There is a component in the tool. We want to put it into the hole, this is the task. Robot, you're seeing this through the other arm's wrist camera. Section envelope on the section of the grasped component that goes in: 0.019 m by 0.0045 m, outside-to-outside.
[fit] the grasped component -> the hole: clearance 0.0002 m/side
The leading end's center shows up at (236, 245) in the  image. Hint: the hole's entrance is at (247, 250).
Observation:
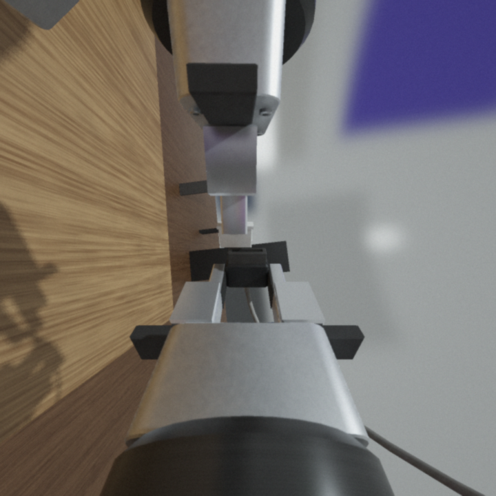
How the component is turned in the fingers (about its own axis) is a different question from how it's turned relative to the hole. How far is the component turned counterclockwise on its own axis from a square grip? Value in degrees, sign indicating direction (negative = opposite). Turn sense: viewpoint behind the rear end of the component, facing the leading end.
-1
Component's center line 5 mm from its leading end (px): (235, 239)
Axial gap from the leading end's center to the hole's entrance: 3.1 mm
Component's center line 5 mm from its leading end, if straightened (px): (235, 237)
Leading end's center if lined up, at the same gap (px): (247, 245)
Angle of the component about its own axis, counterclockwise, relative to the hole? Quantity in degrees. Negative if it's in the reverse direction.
1
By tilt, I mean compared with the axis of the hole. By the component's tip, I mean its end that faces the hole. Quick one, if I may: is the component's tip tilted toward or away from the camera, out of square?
Away
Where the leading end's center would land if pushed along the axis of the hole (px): (236, 250)
